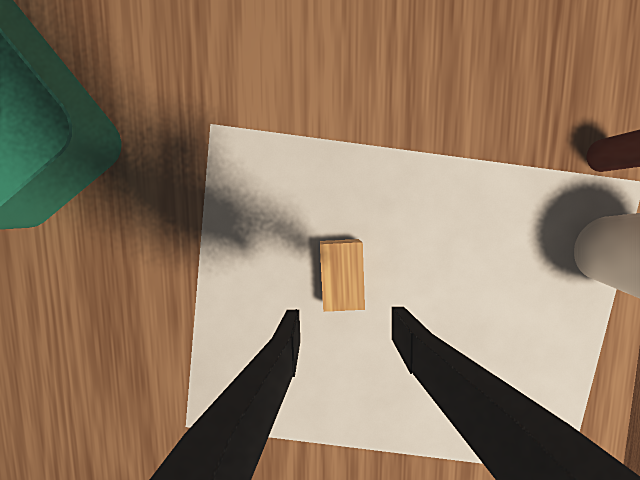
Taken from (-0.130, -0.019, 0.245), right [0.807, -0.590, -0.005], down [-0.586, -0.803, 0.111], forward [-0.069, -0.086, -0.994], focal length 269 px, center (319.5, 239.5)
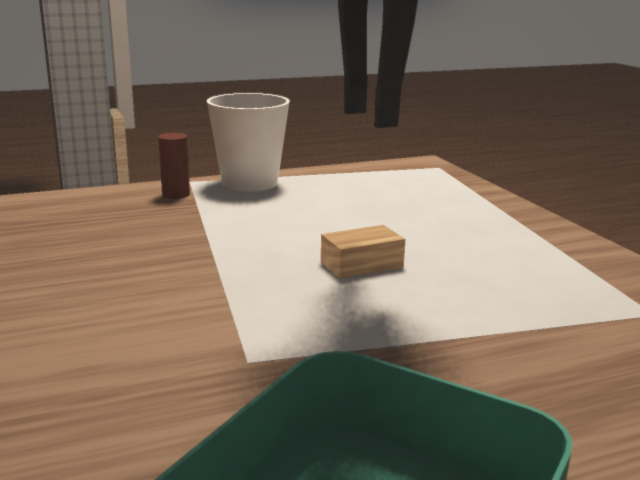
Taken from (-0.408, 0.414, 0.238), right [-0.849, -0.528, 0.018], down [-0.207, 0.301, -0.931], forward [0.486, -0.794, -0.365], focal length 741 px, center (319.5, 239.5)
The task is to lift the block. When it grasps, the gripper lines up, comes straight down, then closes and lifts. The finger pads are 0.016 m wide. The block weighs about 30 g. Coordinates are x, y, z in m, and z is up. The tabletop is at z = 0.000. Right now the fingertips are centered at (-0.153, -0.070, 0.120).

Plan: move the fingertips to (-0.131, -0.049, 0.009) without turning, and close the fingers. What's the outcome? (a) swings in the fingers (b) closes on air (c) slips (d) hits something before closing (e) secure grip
e

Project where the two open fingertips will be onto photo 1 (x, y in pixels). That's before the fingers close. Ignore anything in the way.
(316, 238) and (365, 237)

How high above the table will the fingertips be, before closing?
0.009 m

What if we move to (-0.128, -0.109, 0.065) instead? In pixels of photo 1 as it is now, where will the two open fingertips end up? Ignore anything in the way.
(368, 314) and (431, 312)

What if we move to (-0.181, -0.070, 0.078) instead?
(270, 321) and (339, 319)

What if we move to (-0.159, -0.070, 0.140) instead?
(284, 354) and (391, 351)

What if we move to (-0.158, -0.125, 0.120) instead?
(357, 415) and (445, 413)

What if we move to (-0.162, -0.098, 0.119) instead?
(318, 376) and (406, 374)

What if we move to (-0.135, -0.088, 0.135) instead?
(357, 347) and (459, 345)

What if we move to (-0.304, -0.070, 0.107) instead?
(90, 464) and (167, 462)

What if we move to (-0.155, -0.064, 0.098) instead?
(294, 302) and (372, 299)
